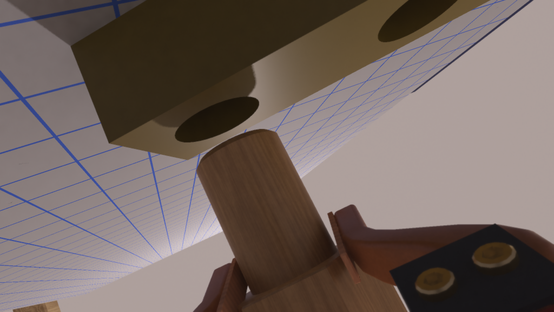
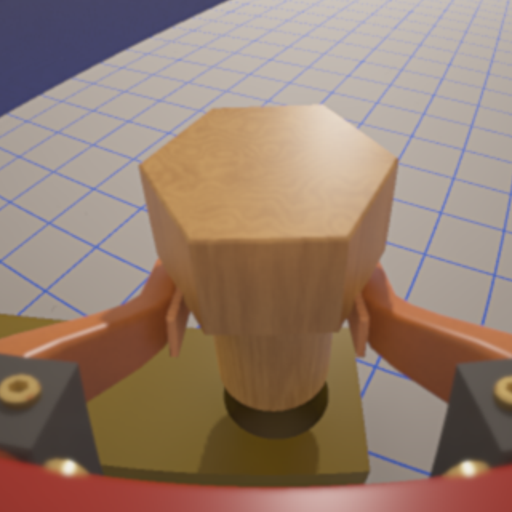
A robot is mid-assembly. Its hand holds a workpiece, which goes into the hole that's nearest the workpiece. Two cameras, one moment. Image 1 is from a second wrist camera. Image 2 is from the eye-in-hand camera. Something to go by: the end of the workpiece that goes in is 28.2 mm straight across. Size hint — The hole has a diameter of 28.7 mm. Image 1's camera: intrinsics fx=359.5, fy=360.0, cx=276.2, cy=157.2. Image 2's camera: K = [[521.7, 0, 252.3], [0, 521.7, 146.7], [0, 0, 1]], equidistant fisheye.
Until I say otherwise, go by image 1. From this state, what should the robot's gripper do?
Shift the workpiece 1.2 mm left and 1.7 mm closer to the camera. Then guide it straight in.
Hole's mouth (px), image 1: (218, 120)
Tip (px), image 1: (235, 148)
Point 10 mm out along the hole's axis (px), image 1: (231, 148)
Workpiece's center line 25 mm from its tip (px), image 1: (270, 220)
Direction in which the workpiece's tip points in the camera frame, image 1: [-0.45, -0.87, 0.20]
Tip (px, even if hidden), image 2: (273, 367)
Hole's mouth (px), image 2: (276, 393)
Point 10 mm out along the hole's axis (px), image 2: (276, 373)
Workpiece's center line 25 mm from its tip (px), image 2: (272, 307)
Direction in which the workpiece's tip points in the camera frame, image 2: [0.04, 0.84, 0.54]
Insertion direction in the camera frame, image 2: [0.02, 0.85, 0.52]
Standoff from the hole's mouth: 10.1 mm
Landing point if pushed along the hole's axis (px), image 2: (273, 387)
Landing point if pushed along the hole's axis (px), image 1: (222, 121)

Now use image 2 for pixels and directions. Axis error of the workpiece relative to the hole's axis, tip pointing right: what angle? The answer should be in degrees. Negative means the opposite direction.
1

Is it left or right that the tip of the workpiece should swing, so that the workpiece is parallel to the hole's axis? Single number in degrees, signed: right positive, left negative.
-1
